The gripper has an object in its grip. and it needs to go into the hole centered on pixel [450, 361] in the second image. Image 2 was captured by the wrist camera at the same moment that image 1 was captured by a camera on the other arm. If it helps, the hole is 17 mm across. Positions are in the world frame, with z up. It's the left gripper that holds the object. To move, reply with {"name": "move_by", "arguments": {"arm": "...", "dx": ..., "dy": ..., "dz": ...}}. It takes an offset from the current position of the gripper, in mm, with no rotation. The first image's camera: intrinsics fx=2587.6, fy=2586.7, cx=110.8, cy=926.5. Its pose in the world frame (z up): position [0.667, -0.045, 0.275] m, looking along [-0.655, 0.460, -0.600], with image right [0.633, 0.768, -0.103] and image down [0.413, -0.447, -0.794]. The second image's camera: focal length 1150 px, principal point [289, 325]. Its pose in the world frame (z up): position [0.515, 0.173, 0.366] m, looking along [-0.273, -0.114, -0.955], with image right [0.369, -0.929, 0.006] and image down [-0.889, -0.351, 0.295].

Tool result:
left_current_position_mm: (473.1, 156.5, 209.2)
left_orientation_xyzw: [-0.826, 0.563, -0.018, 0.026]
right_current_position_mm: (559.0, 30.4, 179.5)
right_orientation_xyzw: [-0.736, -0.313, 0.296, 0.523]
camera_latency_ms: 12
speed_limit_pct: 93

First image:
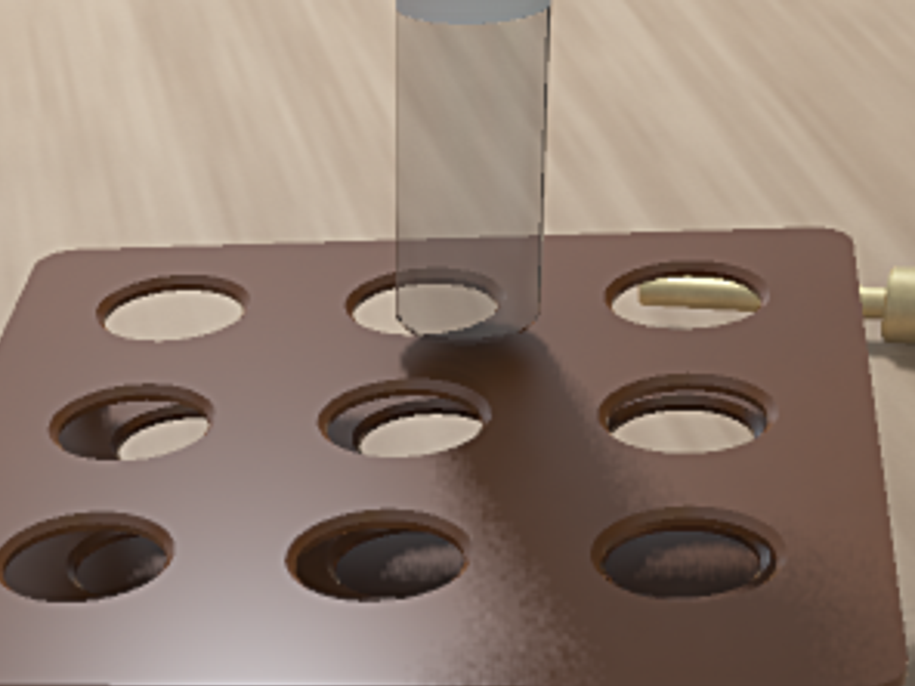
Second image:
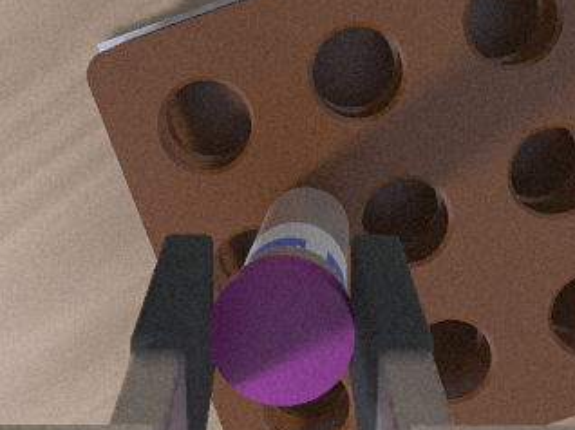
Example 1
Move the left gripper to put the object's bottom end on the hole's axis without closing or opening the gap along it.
{"name": "move_by", "arguments": {"arm": "left", "dx": -15.2, "dy": -37.4, "dz": 0.0}}
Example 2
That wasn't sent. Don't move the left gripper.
{"name": "move_by", "arguments": {"arm": "left", "dx": 0.0, "dy": 0.0, "dz": 0.0}}
